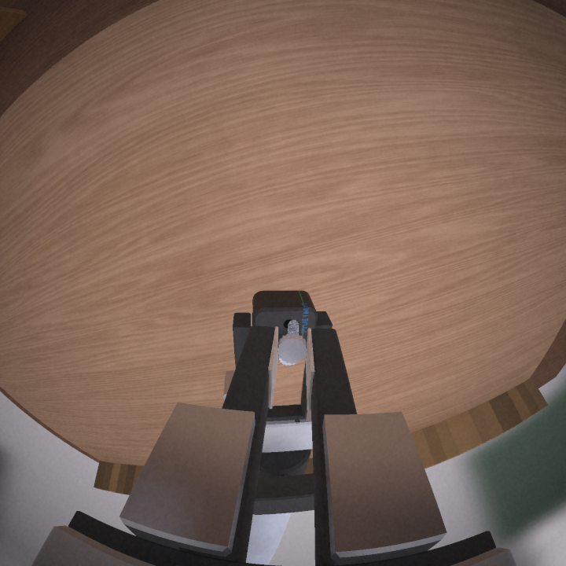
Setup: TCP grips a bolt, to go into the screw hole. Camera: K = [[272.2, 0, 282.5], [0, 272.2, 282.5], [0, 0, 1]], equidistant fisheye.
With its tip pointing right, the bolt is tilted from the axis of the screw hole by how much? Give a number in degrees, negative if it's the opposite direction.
7

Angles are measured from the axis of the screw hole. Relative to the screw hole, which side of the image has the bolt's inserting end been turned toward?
Right

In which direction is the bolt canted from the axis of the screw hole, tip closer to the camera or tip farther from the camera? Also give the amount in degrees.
farther, 9°

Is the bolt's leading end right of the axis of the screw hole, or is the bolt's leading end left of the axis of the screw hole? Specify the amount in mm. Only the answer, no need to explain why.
right, 2.5 mm

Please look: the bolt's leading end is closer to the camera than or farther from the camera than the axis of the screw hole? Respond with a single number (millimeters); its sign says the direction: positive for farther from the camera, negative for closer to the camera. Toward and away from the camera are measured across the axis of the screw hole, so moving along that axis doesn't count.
-9.8

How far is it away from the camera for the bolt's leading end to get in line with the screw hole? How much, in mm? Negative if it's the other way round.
9.8

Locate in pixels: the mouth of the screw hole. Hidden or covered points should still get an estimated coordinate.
(289, 324)

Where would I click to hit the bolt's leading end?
(293, 324)

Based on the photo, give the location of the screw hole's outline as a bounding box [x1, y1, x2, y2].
[283, 319, 294, 328]

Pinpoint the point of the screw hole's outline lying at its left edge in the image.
(283, 325)

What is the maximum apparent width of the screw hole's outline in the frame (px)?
11 px

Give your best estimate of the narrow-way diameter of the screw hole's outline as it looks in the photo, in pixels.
9 px

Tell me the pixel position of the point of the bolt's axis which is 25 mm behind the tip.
(292, 347)

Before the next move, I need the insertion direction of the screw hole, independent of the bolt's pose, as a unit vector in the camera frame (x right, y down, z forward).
[-0.11, -0.41, 0.90]

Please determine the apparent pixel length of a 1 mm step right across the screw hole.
1.6

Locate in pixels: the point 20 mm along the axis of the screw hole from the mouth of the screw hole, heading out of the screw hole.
(293, 342)

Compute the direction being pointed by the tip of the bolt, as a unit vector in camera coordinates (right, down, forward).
[0.05, -0.31, 0.95]

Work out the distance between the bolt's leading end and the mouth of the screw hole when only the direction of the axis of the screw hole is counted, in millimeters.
16.0 mm

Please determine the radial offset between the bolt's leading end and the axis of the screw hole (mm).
10.2 mm
